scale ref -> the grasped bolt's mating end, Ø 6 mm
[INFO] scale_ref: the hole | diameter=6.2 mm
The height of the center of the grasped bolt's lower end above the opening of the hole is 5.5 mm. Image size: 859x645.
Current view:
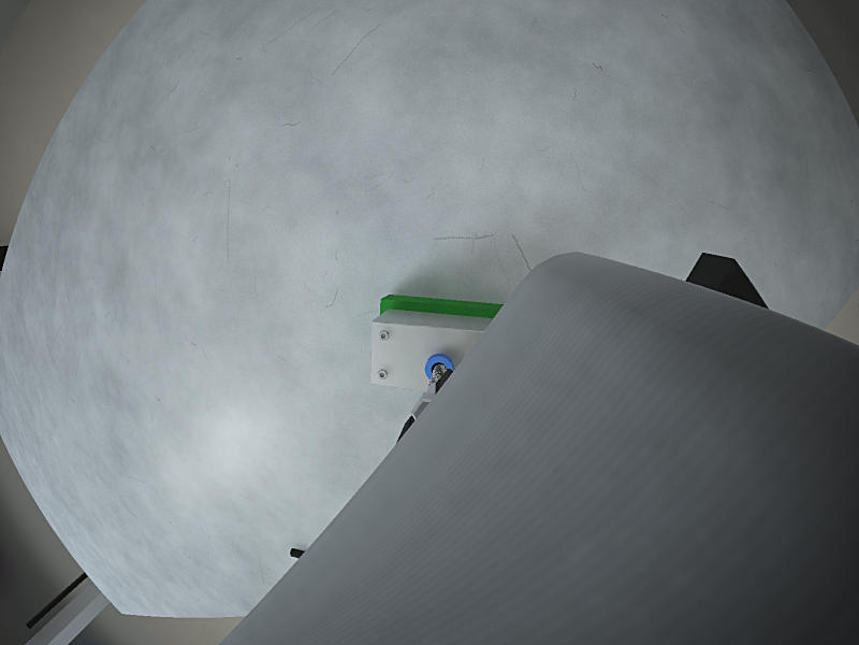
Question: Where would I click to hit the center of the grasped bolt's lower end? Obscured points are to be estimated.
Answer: [440, 371]
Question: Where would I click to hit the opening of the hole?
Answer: [438, 369]
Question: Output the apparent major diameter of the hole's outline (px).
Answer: 16 px
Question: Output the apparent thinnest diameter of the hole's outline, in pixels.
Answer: 15 px
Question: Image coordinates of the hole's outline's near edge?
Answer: [440, 362]
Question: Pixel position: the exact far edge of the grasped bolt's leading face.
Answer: [438, 378]
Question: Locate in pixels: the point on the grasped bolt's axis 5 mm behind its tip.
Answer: [439, 375]
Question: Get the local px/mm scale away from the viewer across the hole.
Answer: 2.4
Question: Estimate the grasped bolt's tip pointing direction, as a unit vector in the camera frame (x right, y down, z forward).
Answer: [0.10, -0.13, 0.99]
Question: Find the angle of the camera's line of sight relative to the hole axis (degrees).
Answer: 20°
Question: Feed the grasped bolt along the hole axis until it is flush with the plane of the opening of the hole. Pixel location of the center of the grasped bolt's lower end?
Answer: [442, 367]
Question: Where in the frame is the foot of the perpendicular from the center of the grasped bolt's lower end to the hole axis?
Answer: [437, 374]
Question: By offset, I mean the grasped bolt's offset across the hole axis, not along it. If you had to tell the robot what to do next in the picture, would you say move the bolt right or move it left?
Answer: I'd say move it left.
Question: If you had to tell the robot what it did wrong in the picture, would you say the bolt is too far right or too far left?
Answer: I'd say it's too far right.
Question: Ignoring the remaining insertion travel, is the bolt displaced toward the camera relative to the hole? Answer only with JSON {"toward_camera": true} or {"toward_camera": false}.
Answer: {"toward_camera": true}
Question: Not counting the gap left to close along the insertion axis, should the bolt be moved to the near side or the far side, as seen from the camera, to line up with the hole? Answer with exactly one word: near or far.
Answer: far
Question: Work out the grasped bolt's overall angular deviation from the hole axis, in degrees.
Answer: 3°
